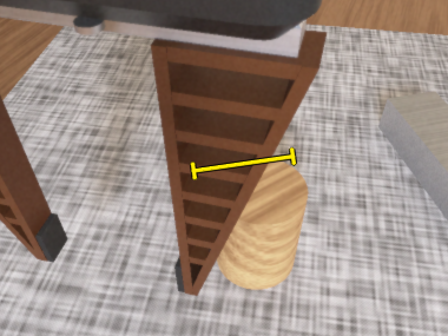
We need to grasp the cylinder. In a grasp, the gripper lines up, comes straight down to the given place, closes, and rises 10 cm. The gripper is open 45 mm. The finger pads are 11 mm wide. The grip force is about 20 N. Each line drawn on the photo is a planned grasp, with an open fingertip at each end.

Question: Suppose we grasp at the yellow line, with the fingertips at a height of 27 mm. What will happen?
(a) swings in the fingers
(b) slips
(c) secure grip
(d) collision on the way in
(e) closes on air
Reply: e
